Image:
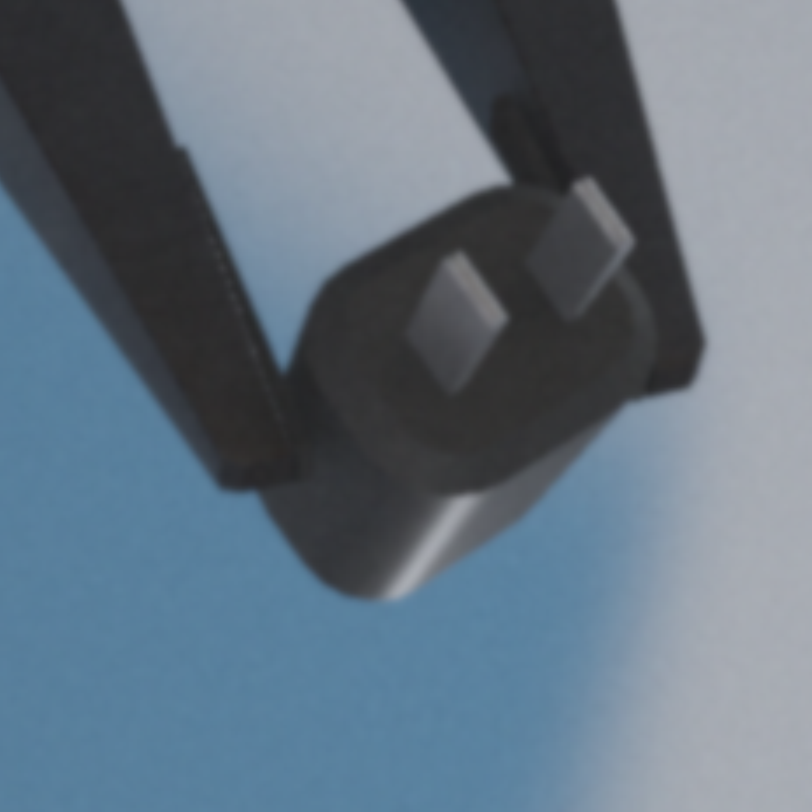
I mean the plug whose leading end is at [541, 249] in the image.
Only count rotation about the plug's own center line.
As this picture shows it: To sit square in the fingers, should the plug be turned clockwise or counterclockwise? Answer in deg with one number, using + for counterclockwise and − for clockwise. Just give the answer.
-18
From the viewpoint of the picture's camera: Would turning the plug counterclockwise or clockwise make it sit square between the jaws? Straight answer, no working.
clockwise
